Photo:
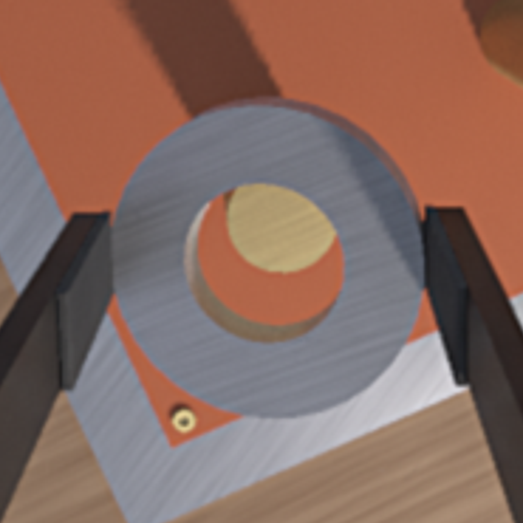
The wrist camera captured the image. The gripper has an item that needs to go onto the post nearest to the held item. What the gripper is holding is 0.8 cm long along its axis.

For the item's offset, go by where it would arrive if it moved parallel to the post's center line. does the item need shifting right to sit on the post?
yes
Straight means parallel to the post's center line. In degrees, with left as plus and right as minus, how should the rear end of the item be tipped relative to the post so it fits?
-14°
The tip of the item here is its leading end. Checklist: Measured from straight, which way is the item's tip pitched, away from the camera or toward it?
The tip is pitched 5° away from the camera.
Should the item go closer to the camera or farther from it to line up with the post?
Farther
